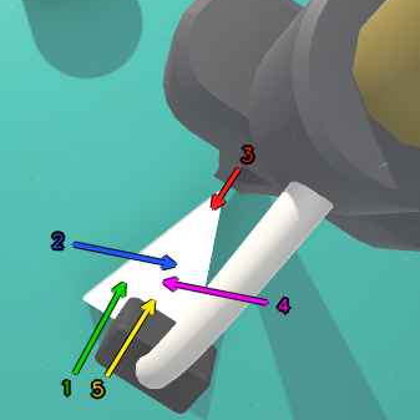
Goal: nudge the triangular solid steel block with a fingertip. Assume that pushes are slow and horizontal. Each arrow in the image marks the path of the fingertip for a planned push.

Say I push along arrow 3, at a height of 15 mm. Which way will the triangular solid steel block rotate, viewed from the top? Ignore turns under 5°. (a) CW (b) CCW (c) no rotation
c
